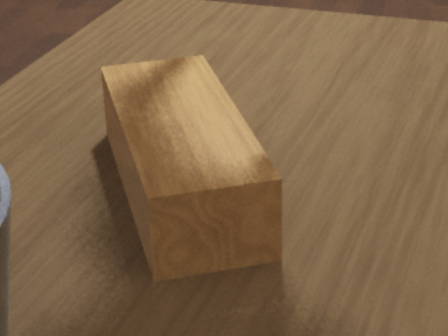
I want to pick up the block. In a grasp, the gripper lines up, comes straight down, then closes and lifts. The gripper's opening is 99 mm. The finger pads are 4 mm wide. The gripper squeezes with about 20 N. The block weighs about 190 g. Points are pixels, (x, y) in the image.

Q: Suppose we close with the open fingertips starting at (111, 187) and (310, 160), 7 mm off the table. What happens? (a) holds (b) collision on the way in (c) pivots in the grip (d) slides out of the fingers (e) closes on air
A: a
